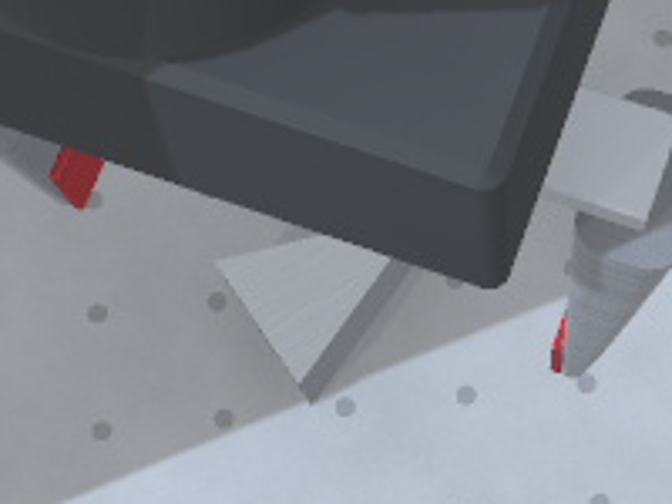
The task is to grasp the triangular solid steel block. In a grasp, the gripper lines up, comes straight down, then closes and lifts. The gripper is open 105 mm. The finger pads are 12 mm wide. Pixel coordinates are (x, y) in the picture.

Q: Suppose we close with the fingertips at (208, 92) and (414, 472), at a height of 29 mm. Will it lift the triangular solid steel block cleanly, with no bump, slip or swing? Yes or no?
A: No
